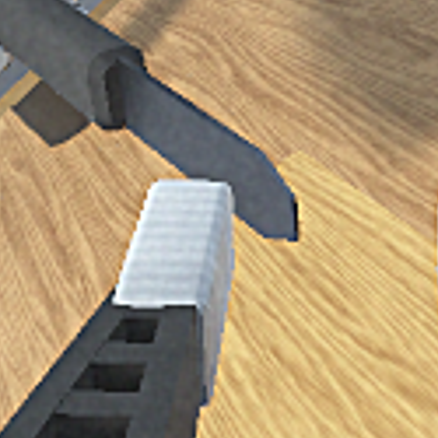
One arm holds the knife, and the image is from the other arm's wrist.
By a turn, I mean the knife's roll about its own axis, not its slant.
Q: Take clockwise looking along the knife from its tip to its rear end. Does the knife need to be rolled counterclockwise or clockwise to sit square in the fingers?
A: counterclockwise
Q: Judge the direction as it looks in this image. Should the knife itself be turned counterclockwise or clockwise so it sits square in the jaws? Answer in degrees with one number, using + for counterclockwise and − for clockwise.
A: 31
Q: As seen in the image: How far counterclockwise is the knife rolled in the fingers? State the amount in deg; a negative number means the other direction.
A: -31
